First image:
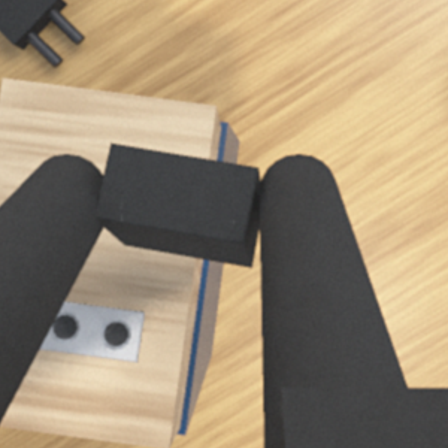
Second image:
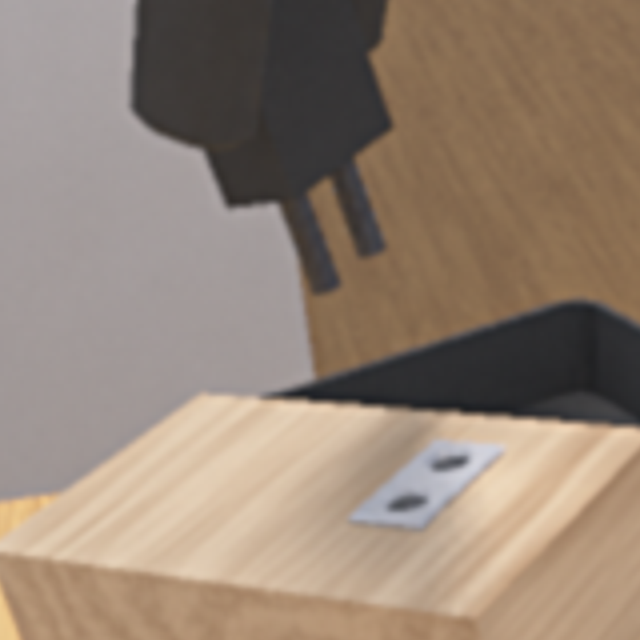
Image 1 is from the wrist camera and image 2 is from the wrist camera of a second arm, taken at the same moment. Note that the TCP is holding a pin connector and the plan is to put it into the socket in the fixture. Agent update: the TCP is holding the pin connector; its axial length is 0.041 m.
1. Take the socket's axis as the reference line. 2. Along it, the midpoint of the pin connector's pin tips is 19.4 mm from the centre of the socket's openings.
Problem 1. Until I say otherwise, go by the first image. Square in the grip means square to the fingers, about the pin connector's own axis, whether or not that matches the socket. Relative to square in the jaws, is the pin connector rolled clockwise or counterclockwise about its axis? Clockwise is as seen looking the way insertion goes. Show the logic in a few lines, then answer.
Across its tip, its midline runs from (165, 232) to (241, 245)
Square in the fingers, that would run from (164, 239) to (242, 238)
So it's rolled about 11° clockwise
Answer: clockwise
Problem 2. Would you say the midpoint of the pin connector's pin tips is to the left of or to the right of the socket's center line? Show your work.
Tip at (203, 238), socket at (89, 330)
Gap along the axis ≈ 19.4 mm
Pushed straight in, it lands at (208, 243)
Its miss has a component of 117.6 px right
Scale that way ≈ 4.3 px/mm
Offset = 117.6 / 4.3 = 27.3 mm
Answer: right
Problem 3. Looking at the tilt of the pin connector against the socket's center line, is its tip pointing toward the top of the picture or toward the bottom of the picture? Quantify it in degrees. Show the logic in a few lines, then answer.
Tip at (203, 238)
30 mm back along its center line: (184, 207)
If it were straight, that would be at (193, 229)
The difference has a component of 22.8 px toward the top of the picture
At about 5.7 px/mm, that's 22.8 / 5.7 = 4.0 mm
Its rear end leans asin(4.0 / 30) = 8° that way, so its tip points toward the bottom of the picture
Answer: down, 8°
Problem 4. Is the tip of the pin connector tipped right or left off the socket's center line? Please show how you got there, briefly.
Tip at (203, 238)
30 mm back along its center line: (184, 207)
If it were straight, that would be at (193, 229)
The difference has a component of 8.7 px left
At about 5.72 px/mm, that's 8.7 / 5.72 = 1.5 mm
Its rear end leans asin(1.5 / 30) = 3° that way, so its tip points right
Answer: right
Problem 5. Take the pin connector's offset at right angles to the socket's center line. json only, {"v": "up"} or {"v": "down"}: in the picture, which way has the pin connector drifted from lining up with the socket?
{"v": "up"}
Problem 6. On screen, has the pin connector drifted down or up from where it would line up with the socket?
Up
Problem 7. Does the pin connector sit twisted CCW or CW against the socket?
It sits twisted 3° CW.
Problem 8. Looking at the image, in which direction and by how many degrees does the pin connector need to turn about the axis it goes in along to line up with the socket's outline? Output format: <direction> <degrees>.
counterclockwise 3
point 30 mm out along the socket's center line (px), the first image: (59, 339)
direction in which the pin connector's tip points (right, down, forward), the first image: [0.05, 0.22, 0.97]
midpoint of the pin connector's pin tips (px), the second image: (350, 269)
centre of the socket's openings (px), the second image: (428, 479)
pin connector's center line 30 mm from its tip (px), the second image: (272, 63)
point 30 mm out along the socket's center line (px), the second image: (383, 267)
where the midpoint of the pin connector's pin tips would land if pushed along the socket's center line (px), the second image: (377, 393)
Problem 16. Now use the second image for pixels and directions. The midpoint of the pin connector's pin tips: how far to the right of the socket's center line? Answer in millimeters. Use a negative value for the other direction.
-4.5
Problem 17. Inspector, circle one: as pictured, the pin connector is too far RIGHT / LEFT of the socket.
Left
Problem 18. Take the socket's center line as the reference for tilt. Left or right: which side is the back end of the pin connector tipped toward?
Left
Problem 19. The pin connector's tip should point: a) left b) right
a
